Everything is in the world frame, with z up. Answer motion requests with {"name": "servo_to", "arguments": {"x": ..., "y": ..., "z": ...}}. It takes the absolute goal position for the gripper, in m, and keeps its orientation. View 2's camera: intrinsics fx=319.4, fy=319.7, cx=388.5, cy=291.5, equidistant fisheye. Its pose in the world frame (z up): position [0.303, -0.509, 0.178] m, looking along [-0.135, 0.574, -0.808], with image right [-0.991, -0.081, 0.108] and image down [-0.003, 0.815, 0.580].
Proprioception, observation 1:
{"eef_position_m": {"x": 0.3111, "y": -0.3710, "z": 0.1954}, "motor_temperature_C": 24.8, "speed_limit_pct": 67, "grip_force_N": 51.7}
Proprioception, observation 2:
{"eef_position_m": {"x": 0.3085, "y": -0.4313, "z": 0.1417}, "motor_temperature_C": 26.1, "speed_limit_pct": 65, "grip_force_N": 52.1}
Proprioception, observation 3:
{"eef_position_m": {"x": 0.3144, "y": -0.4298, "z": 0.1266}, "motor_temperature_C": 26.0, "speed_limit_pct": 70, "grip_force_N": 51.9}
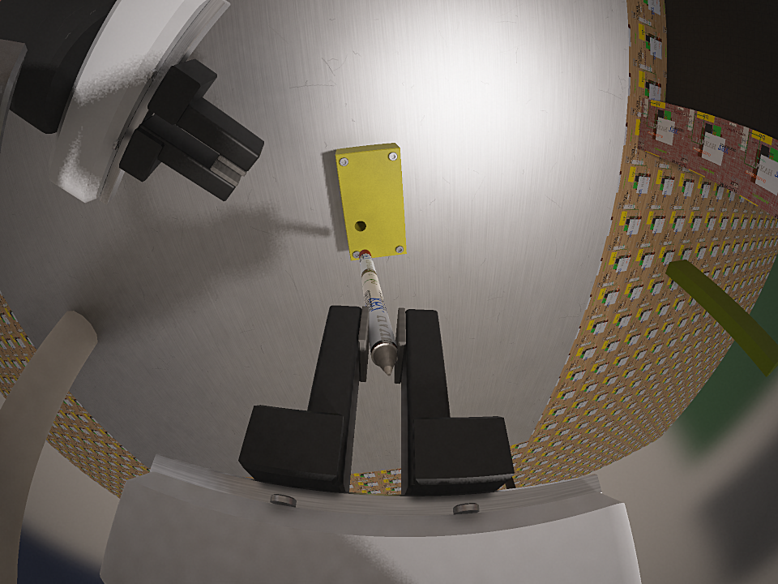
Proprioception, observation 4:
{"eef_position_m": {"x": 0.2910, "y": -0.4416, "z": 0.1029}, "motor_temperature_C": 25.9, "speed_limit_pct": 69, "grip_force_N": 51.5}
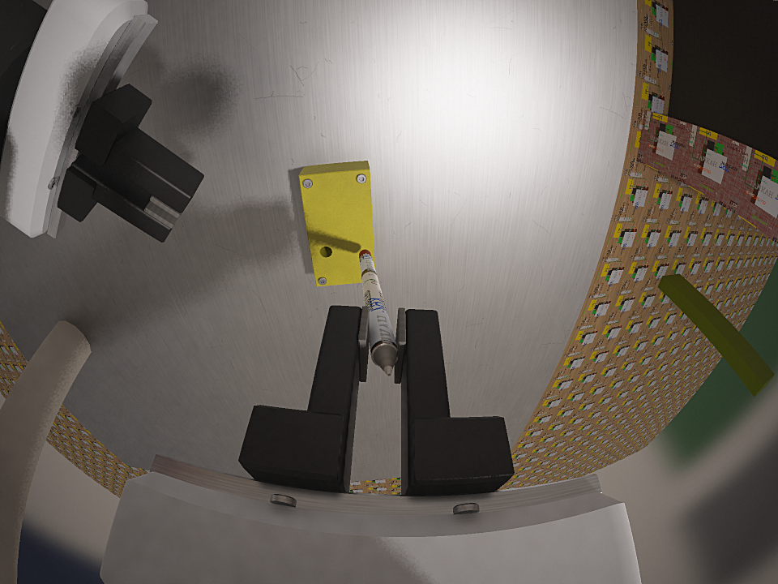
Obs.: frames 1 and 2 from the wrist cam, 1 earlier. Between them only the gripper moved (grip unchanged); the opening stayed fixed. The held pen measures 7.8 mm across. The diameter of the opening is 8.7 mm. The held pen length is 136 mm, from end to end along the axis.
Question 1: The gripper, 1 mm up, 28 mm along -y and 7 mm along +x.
{"name": "servo_to", "arguments": {"x": 0.2980, "y": -0.4696, "z": 0.1039}}

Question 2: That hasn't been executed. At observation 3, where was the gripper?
{"x": 0.3144, "y": -0.4298, "z": 0.1266}
